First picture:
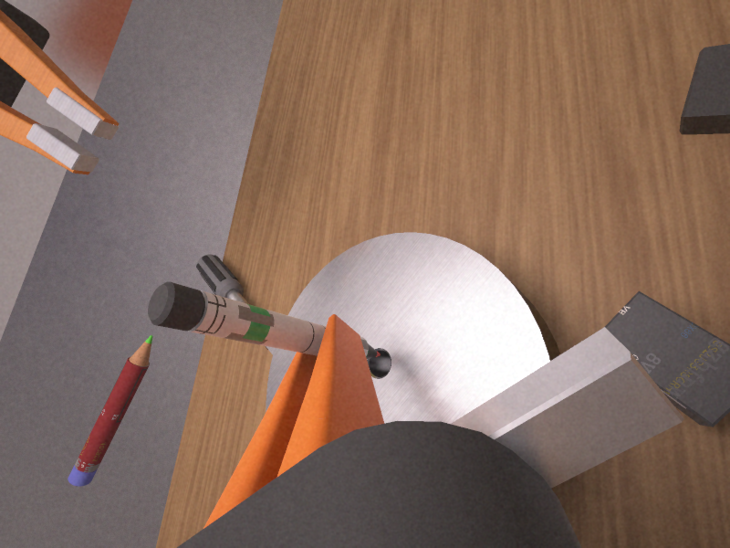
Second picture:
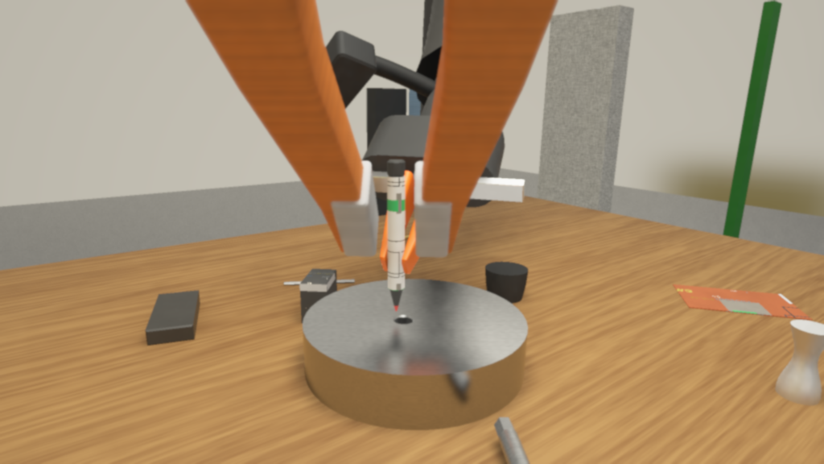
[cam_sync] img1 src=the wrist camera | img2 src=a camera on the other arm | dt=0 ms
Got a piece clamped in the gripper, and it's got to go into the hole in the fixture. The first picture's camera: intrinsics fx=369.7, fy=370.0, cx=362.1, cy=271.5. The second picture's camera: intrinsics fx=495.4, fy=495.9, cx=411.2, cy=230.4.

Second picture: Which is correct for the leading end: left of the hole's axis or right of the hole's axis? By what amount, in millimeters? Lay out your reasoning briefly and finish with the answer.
Leading end at (396, 310), hole at (403, 319)
Gap along the axis ≈ 5.3 mm
Pushed straight in, it lands at (396, 319)
Its miss has a component of 7.4 px left
Scale that way ≈ 1.65 px/mm
Offset = 7.4 / 1.65 = 4.5 mm
=> Left, 4.5 mm
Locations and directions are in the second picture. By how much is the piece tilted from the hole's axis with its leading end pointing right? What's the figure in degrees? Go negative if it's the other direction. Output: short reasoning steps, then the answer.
Leading end at (396, 310)
50 mm back along its center line: (396, 230)
If it were straight, that would be at (396, 230)
The difference has a component of 0.5 px left
At about 1.73 px/mm, that's 0.5 / 1.73 = 0.3 mm
Its rear end leans asin(0.3 / 50) = 0° that way
=> 0
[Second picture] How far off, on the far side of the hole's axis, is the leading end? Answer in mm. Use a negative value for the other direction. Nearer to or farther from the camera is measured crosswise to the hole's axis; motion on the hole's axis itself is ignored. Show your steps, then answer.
The second picture: leading end at (396, 310), hole at (403, 319)
The first picture: leading end at (379, 354), hole at (378, 363)
Let g be the gap along the axis, d the offset away from the second picture's camera, and s the offset to the right in the second picture
s ≈ -4.5 mm
In the second picture it looks 5.2 mm out along the axis: 0.91 g + 0.42 d = 5.2
In the first picture it looks 0.4 mm out along the axis: 0.56 g - 0.72 d + 0.41 s = 0.4
Solving: g = 5.3 mm, d = 1.0 mm
=> 1.0
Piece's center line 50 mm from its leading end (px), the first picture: (290, 333)
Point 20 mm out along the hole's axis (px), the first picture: (349, 357)
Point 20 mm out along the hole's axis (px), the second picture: (403, 288)
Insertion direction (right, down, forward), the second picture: [-0.01, 0.97, 0.25]
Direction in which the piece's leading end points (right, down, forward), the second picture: [-0.01, 0.97, 0.25]
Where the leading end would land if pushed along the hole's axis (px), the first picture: (386, 356)
